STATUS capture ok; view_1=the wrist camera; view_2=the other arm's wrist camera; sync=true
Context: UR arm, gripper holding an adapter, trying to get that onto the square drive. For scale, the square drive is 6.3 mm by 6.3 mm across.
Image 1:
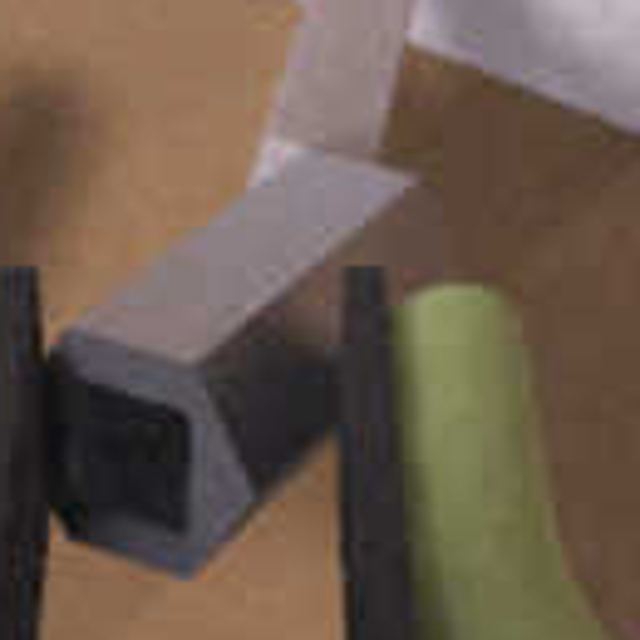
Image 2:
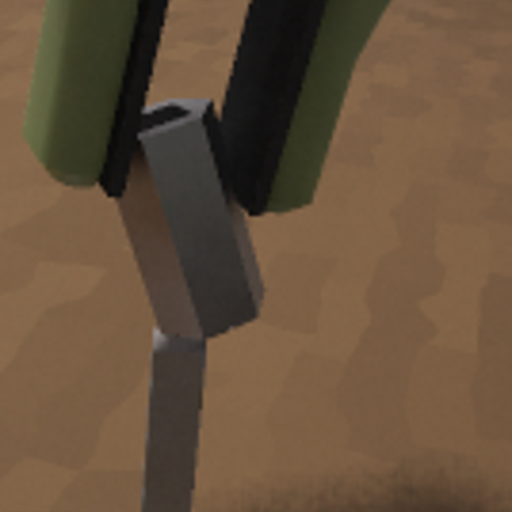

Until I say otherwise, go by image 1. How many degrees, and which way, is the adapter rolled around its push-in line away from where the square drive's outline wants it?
19° counterclockwise.
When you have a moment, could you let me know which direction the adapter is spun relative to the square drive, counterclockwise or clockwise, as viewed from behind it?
Counterclockwise
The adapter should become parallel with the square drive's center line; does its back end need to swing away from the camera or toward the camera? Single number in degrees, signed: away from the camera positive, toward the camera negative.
+2
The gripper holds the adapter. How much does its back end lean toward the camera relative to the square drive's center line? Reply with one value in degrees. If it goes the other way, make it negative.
+2
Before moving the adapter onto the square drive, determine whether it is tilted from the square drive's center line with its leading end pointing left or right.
right
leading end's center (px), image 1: (357, 259)
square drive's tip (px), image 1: (303, 199)
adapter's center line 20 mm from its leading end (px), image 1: (173, 416)
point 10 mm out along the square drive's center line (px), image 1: (276, 296)
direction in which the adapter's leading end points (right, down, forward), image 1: [0.48, -0.41, 0.78]
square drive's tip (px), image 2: (179, 340)
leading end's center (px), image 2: (214, 314)
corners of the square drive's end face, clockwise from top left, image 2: (153, 327), (205, 330), (207, 354), (152, 350)
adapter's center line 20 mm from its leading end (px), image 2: (165, 155)
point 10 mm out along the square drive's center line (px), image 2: (186, 263)
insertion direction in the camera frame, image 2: [-0.10, 0.88, 0.46]
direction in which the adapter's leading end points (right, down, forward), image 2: [0.25, 0.84, 0.48]
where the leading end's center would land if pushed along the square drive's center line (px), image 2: (211, 342)
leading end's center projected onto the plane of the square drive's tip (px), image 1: (365, 223)
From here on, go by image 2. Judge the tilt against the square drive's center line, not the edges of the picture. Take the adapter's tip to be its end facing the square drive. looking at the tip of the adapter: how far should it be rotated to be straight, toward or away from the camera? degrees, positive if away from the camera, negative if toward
-2°
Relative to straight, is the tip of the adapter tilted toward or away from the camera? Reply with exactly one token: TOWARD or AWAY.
AWAY
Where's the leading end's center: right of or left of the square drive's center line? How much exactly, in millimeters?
right, 3.8 mm
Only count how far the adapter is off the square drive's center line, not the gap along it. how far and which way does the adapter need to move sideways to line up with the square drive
3.8 mm left
